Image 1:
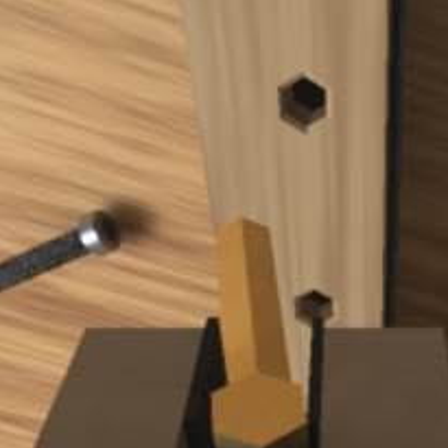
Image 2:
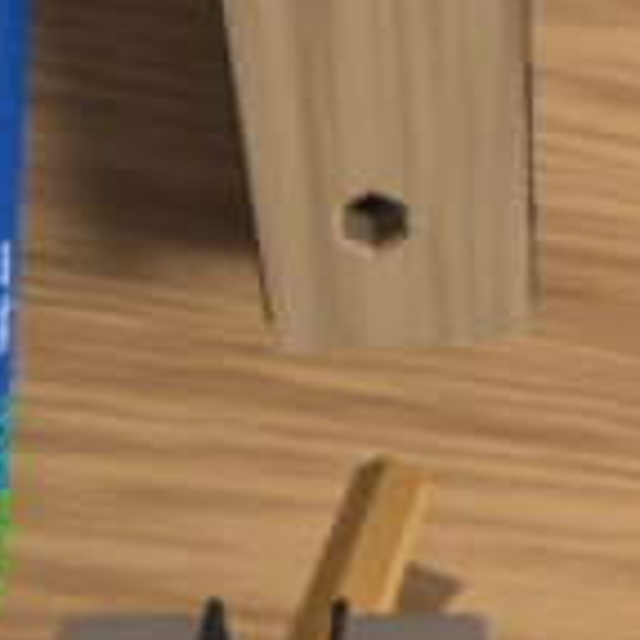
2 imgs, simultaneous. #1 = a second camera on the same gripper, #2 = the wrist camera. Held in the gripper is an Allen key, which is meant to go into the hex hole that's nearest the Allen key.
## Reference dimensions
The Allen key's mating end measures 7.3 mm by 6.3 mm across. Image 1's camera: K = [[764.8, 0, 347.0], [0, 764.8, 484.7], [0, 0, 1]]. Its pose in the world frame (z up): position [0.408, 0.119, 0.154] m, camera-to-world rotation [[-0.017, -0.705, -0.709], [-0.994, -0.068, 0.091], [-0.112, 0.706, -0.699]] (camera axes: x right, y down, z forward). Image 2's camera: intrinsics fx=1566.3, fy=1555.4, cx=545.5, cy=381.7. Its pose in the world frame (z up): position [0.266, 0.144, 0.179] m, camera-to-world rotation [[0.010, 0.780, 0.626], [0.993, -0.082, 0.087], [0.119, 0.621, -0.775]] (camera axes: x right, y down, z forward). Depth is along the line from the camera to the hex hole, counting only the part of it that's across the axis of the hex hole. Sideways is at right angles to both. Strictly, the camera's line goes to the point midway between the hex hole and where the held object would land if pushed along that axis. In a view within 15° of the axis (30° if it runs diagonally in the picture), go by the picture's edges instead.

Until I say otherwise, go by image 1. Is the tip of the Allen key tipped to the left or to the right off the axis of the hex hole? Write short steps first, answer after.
Tip at [243, 241]
30 mm back along its center line: [262, 422]
If it were straight, that would be at [176, 399]
The difference has a component of 88.6 px to the right
At about 10.89 px/mm, that's 88.6 / 10.89 = 8.1 mm
Its tail end leans asin(8.1 / 30) = 16° that way, so its tip points to the left
Final answer: left
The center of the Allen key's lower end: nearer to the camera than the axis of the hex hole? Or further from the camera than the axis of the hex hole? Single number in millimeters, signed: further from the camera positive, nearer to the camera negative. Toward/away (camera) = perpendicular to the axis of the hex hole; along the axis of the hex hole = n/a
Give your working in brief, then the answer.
Image 1: tip at [243, 241], hex hole at [305, 103]
Image 2: tip at [392, 483], hex hole at [371, 224]
Let g be the gap along the axis, d the offset away from image 1's camera, and s the offset to the right in image 1
s ≈ -0.3 mm
In image 1 it looks 16.6 mm out along the axis: 0.36 g + 0.93 d = 16.6
In image 2 it looks 23.9 mm out along the axis: 0.54 g - 0.76 d - 0.36 s = 23.9
Solving: g = 44.8 mm, d = 0.5 mm
Final answer: 0.5
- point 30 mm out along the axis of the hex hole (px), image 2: [381, 386]
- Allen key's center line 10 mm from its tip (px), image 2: [367, 551]
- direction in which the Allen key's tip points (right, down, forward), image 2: [0.14, -0.54, 0.83]
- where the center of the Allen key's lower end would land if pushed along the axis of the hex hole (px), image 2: [375, 221]
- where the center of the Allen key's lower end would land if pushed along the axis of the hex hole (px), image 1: [301, 106]
